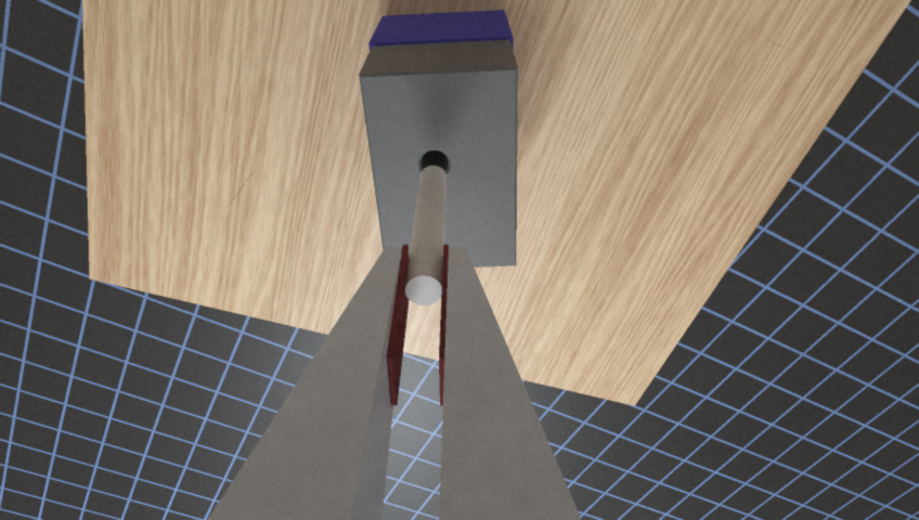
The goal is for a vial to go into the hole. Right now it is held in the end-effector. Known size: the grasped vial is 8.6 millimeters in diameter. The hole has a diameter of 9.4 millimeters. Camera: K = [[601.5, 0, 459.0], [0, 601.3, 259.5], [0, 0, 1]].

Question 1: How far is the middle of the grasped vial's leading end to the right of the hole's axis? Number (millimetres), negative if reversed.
-0.1
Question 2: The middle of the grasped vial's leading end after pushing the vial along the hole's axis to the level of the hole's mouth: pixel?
[434, 164]
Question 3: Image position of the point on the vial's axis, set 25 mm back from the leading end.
[430, 215]
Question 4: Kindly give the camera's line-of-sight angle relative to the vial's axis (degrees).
26
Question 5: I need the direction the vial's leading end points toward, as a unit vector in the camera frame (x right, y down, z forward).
[0.00, -0.55, 0.84]
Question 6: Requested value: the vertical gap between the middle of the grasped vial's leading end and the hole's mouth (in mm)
9.6
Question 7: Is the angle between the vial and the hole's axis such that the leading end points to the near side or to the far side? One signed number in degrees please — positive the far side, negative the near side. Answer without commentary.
0
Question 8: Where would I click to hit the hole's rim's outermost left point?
[420, 162]
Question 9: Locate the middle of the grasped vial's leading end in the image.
[433, 176]
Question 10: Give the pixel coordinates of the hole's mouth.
[434, 164]
